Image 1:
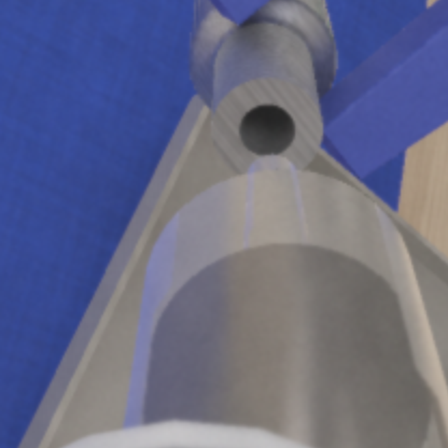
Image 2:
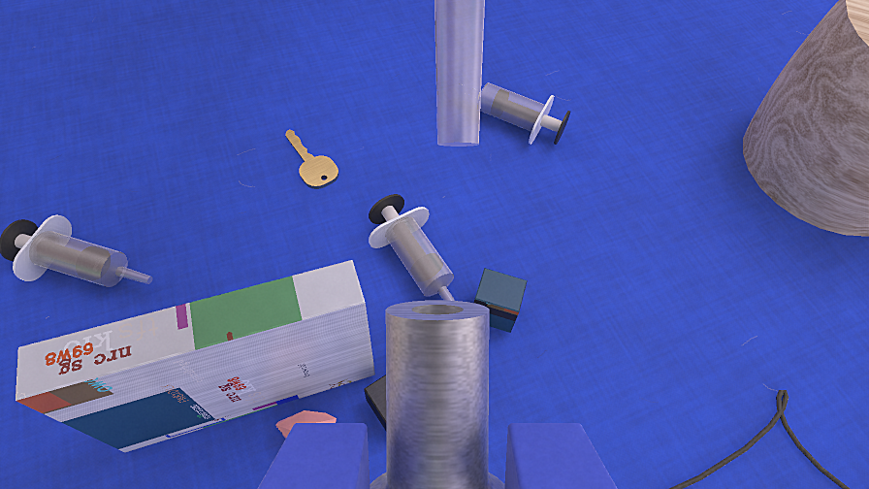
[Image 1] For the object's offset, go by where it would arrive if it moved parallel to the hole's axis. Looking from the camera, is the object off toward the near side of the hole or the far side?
Near side
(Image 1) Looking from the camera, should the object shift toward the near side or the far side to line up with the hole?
Far side
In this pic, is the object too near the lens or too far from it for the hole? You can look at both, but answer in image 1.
Too near
